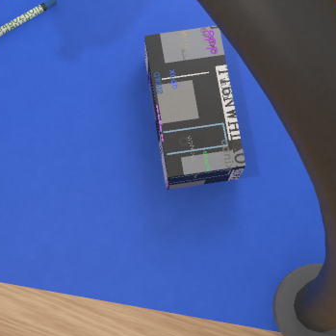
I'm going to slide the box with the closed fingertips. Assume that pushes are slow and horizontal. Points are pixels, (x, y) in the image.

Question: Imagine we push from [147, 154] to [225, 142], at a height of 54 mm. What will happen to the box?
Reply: It slides, and turns counterclockwise by about 40° (seen from above).
